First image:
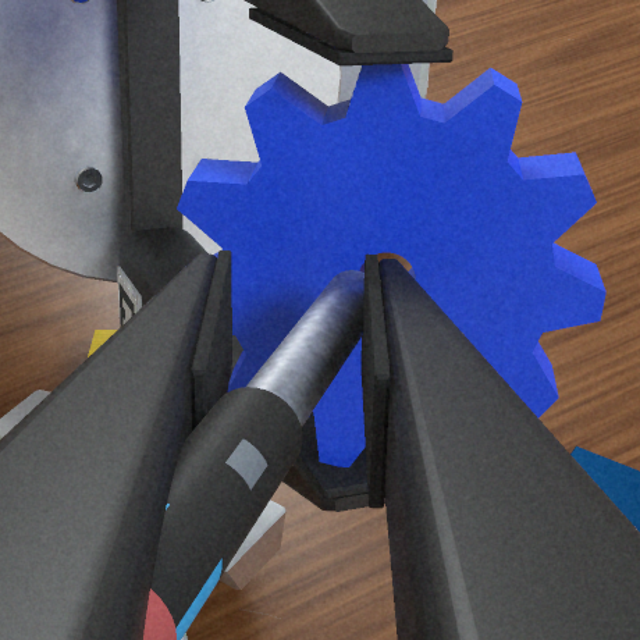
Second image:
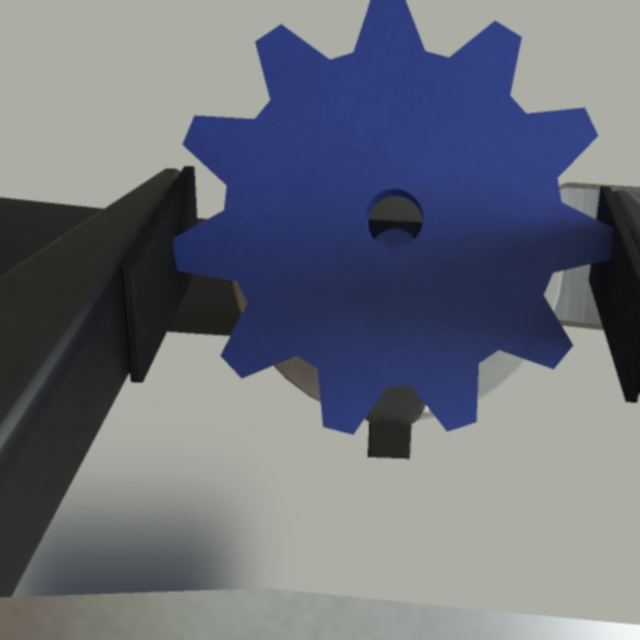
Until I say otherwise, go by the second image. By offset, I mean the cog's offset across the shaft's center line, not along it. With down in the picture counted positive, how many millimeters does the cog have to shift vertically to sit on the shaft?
2 mm
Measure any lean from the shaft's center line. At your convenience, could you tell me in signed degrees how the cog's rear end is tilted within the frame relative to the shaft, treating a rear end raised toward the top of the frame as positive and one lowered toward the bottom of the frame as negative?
-11°
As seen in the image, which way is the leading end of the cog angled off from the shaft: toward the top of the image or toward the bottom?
top
